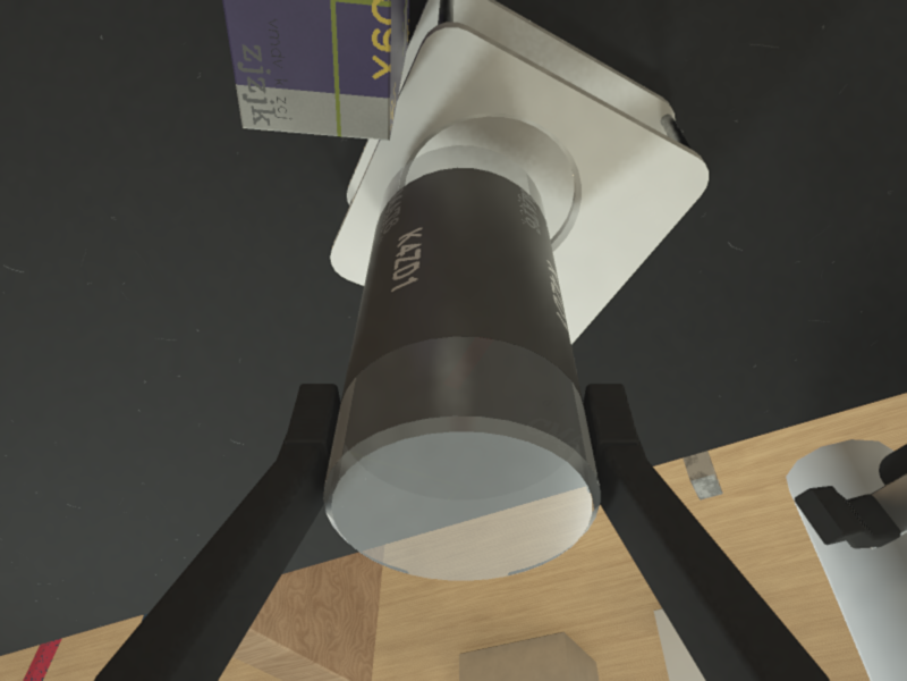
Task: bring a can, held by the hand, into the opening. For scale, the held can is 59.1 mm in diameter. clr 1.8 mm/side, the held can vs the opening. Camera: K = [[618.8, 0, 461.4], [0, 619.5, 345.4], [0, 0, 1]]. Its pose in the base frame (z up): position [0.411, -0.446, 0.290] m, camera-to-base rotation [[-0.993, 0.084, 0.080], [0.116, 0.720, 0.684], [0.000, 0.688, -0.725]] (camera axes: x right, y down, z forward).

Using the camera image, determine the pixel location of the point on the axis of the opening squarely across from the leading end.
(490, 214)
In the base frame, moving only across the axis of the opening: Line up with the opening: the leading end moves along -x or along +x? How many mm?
-x, 10.5 mm
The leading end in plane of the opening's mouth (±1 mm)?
no
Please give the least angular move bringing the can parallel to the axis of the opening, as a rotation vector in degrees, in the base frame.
[-2, 0, 0]
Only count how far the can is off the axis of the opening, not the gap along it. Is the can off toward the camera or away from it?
away
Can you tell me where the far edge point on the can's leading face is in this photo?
(464, 284)
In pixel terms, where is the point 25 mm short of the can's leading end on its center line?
(461, 261)
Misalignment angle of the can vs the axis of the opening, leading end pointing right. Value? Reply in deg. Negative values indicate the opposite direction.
0
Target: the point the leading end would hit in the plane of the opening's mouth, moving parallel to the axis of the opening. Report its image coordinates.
(461, 210)
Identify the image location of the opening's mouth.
(489, 203)
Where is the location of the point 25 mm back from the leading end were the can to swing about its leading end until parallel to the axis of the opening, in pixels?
(461, 263)
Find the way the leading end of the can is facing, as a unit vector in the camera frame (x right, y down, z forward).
[0.00, -0.66, 0.75]
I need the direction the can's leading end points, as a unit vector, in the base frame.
[0.00, 0.03, -1.00]
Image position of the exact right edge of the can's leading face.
(538, 219)
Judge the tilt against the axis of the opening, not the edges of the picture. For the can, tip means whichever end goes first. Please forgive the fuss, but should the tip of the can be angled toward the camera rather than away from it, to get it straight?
Yes
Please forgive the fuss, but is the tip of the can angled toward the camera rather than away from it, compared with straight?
No
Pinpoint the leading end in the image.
(461, 222)
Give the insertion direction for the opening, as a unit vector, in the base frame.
[0.00, 0.00, -1.00]
